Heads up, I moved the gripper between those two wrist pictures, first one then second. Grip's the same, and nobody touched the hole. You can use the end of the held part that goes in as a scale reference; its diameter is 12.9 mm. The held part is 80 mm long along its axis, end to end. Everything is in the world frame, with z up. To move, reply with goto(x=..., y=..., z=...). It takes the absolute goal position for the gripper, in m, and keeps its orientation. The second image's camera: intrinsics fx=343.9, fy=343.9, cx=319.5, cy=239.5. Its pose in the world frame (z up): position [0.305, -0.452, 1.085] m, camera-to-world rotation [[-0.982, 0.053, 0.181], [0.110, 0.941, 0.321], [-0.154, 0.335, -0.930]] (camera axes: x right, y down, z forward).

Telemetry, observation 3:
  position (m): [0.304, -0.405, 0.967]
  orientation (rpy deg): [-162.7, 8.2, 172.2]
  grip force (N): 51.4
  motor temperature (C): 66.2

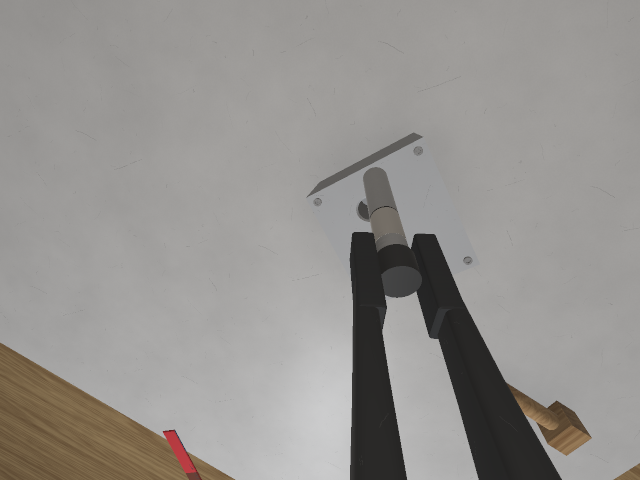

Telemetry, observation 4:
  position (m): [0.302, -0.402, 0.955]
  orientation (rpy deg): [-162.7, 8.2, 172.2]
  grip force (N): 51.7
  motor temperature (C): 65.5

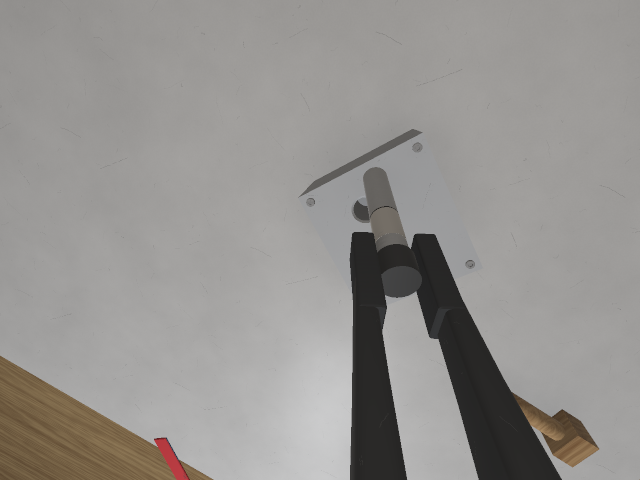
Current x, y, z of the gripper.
[0.302, -0.402, 0.955]

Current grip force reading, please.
51.7 N

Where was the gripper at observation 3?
[0.304, -0.405, 0.967]
